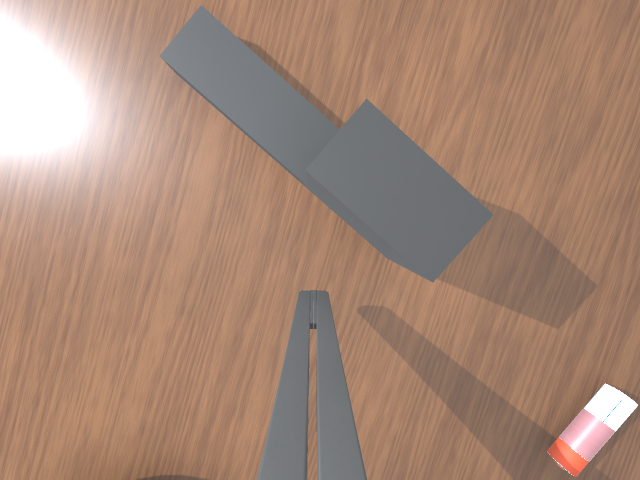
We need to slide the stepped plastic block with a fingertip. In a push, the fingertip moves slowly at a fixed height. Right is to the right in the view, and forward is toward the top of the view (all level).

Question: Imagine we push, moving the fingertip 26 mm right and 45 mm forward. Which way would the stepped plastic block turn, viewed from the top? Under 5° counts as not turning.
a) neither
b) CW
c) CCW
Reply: c

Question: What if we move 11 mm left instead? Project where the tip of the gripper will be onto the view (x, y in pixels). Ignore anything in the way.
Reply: (289, 293)

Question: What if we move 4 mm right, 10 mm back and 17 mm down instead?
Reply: (322, 302)

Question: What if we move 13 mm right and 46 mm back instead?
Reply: (340, 388)
